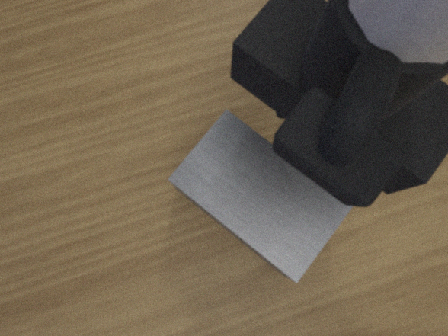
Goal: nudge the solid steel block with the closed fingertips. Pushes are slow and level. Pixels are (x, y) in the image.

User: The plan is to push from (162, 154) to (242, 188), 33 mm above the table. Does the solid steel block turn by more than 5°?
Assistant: No.
